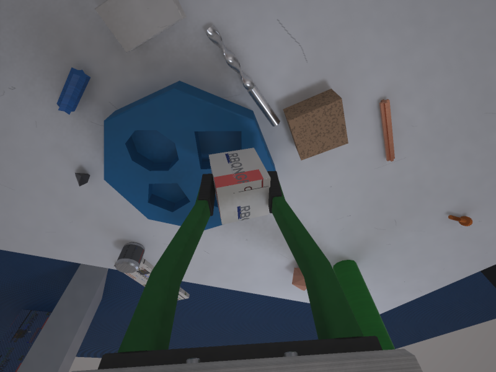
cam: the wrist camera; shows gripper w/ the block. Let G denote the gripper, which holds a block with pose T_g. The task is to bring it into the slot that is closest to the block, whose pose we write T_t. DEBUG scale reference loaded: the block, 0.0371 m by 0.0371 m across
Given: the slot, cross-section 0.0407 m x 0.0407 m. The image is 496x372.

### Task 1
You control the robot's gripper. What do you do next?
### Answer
Swing the block's back end 12° left and 2° to the far side, pivoting on its leading end. Shift the block 13.1 mm left and 2.7 mm to the near side. Then slide it straight in.
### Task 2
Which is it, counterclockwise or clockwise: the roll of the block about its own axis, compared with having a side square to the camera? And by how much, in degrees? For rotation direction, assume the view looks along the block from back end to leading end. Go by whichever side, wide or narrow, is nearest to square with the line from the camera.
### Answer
clockwise, 12°
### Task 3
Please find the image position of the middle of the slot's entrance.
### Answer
(219, 151)
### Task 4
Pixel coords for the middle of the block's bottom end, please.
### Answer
(233, 169)
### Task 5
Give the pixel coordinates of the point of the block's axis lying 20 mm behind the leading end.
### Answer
(238, 184)
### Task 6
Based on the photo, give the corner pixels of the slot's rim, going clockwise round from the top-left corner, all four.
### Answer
(194, 131), (241, 131), (241, 168), (200, 169)
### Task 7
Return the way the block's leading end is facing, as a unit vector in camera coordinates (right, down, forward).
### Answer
[-0.26, -0.61, 0.74]
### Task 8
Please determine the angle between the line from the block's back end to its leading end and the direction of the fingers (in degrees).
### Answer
13°
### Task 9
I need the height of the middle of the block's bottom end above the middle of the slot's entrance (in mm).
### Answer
23.2 mm
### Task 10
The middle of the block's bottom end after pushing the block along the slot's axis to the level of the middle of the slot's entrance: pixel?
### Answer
(233, 154)
